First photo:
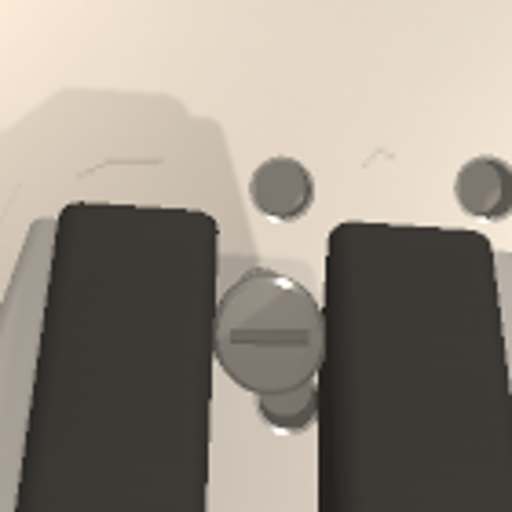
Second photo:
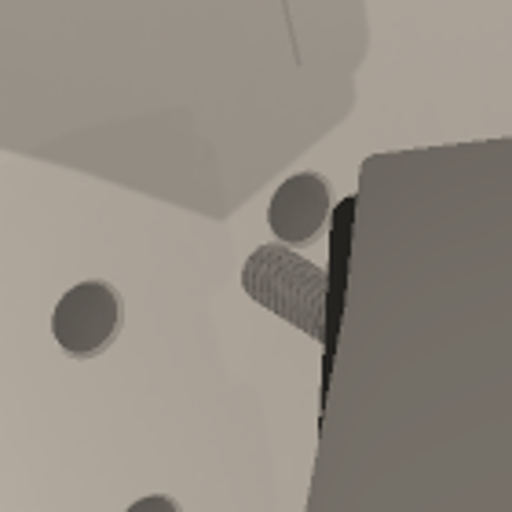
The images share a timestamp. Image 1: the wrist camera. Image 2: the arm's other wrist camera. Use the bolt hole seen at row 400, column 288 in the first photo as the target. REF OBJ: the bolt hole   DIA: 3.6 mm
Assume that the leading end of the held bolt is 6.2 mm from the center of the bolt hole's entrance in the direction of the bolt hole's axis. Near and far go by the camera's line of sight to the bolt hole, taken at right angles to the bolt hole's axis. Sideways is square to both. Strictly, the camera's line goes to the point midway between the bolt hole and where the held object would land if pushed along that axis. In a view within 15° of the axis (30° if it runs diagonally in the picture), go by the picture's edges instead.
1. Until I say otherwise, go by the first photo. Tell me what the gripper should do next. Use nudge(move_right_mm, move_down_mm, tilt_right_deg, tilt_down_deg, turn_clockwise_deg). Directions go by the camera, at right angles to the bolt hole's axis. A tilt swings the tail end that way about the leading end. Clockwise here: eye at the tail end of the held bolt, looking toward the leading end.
nudge(1.6, 7.0, 0, -1, 0)
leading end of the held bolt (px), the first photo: (261, 291)
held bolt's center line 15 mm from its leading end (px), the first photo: (266, 317)
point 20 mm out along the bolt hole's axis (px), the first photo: (300, 444)
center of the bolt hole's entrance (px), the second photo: (88, 319)
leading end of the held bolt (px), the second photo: (266, 271)
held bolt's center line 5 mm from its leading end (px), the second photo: (321, 305)
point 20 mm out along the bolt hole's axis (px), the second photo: (309, 467)
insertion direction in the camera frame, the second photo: [-0.54, -0.36, 0.76]
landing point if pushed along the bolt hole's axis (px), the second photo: (199, 231)
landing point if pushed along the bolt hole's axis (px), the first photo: (259, 284)
